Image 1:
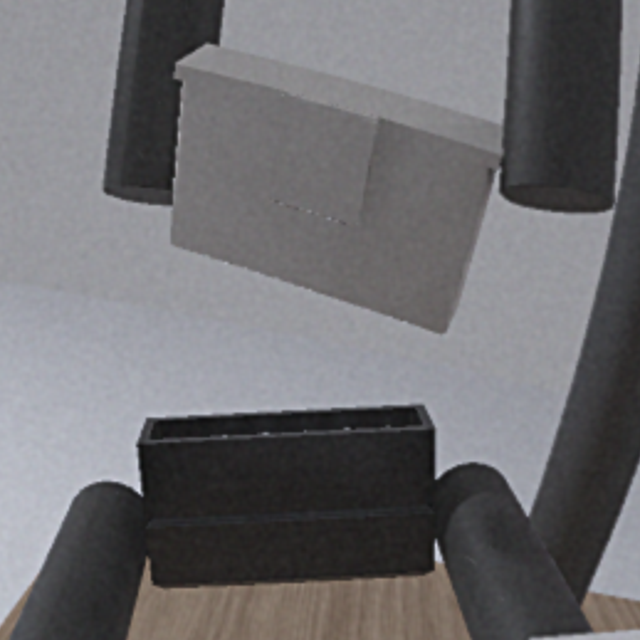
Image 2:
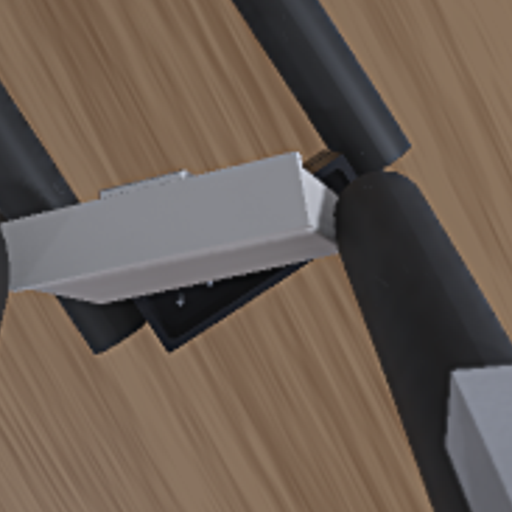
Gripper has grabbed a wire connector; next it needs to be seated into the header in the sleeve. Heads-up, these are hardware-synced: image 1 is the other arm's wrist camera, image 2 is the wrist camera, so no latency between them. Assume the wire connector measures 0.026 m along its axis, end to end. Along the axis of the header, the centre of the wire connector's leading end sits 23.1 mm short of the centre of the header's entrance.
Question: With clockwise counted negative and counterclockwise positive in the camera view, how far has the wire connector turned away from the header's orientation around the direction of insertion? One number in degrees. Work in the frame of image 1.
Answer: -22°
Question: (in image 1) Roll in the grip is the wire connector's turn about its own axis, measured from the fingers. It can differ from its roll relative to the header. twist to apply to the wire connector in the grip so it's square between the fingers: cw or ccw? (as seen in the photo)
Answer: cw
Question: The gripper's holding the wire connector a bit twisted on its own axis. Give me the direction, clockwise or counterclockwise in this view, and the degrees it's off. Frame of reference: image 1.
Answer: Counterclockwise, 5°
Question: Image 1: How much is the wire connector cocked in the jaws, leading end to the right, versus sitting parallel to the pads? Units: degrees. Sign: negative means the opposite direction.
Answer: -20
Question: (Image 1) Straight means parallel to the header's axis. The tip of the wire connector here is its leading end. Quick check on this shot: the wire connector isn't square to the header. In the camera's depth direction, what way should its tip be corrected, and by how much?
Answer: Toward the camera, 24°
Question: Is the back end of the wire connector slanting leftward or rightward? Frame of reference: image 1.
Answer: It slants rightward.
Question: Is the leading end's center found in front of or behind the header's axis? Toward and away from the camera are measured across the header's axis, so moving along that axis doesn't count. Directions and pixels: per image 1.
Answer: In front
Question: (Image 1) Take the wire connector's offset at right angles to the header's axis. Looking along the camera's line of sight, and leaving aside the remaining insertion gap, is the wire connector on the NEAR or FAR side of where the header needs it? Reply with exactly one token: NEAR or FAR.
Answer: NEAR
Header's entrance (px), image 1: (285, 422)
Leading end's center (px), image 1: (313, 273)
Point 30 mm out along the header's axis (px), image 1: (274, 218)
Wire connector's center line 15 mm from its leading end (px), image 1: (330, 174)
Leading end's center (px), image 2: (214, 250)
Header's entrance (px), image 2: (255, 254)
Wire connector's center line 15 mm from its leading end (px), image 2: (178, 236)
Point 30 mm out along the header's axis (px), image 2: (272, 282)
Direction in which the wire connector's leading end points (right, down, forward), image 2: [0.38, 0.17, 0.91]
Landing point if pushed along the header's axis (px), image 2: (208, 233)
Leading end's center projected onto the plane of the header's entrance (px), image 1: (319, 437)
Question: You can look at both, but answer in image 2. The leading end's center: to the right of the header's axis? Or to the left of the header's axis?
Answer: Left
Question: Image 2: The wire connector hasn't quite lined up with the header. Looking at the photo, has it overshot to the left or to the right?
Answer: It has overshot to the left.
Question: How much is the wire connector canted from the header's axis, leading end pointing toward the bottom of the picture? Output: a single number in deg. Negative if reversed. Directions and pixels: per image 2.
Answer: 14
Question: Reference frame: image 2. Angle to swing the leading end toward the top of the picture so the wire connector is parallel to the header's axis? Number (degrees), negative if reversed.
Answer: 14
